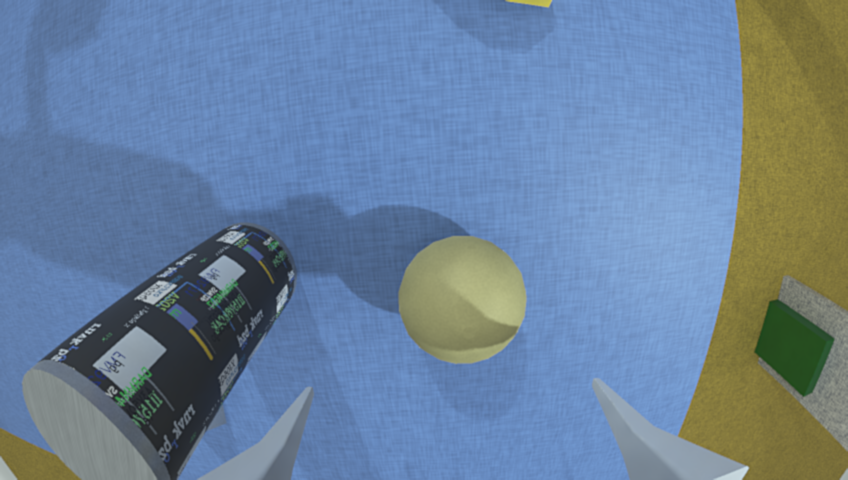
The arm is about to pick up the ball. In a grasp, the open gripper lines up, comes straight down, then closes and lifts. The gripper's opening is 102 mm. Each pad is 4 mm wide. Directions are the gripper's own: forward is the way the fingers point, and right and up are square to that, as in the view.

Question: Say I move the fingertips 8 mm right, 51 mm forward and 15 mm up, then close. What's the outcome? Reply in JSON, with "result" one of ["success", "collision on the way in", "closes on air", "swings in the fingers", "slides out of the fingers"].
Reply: {"result": "success"}
